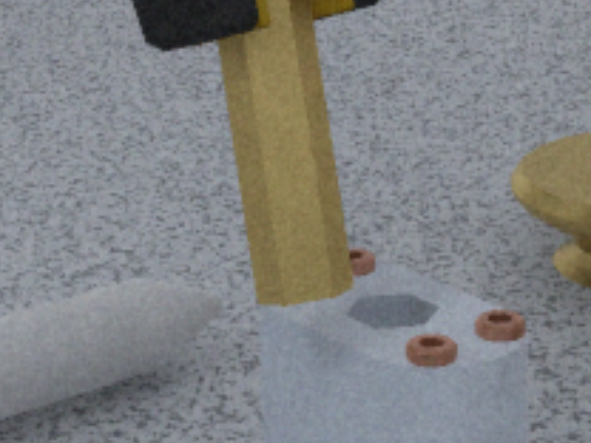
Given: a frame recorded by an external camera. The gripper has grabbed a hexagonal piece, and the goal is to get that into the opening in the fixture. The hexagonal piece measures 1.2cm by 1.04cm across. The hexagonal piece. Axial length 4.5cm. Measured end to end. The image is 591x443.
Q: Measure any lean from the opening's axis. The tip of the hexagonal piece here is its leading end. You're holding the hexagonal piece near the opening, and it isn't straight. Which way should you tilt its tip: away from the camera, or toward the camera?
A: away
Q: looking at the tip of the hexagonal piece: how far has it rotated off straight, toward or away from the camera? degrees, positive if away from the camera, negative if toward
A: -13°
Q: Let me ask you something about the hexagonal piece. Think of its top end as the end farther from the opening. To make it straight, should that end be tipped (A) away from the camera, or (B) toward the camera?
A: B
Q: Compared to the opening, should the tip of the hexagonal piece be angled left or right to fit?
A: Left.
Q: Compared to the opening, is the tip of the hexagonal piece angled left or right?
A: Right.
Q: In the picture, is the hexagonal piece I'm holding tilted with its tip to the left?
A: No
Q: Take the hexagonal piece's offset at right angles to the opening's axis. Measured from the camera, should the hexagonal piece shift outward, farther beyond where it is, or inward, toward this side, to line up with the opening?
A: Outward
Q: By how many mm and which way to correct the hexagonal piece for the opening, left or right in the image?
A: 10.7 mm right
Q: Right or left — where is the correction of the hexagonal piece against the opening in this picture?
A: Right
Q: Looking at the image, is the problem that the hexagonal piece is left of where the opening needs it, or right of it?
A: It's left of it.
